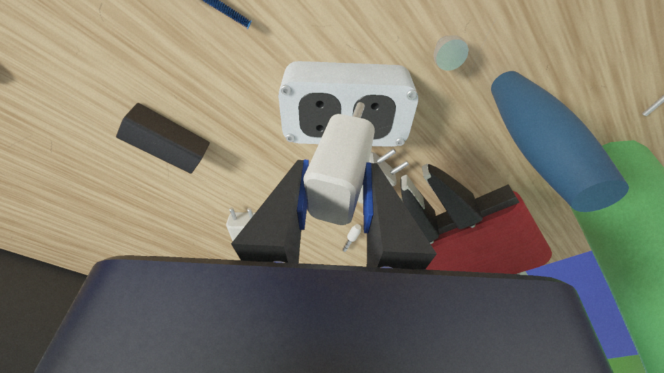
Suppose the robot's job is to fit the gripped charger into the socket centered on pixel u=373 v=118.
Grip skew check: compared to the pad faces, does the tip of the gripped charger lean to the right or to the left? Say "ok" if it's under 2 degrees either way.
right
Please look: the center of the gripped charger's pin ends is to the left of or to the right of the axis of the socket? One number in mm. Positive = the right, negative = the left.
-8.4
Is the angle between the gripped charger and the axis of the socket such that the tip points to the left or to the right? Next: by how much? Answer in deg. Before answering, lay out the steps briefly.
Tip at [359, 119]
50 mm back along its center line: [333, 188]
If it were straight, that would be at [365, 182]
The difference has a component of 32.4 px to the left
At about 2.21 px/mm, that's 32.4 / 2.21 = 14.7 mm
Its rear end leans asin(14.7 / 50) = 17° that way, so its tip points to the right
Answer: right, 17 degrees
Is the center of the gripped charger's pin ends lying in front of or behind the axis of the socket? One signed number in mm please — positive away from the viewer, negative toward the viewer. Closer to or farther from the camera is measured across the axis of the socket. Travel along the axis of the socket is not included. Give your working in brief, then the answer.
Tip at [359, 119], socket at [373, 118]
Gap along the axis ≈ 33.9 mm
Pushed straight in, it lands at [356, 89]
Its miss has a component of 31.7 px toward the viewer
Scale that way ≈ 1.33 px/mm
Offset = 31.7 / 1.33 = 23.8 mm
Answer: -23.8
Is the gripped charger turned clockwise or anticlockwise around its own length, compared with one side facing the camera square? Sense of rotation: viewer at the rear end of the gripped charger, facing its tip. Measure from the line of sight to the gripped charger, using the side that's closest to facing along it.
anticlockwise
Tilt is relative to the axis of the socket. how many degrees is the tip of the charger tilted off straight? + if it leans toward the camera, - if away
+4°
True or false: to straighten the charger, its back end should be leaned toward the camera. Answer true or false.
true
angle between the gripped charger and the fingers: 14 degrees
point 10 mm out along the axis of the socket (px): [374, 127]
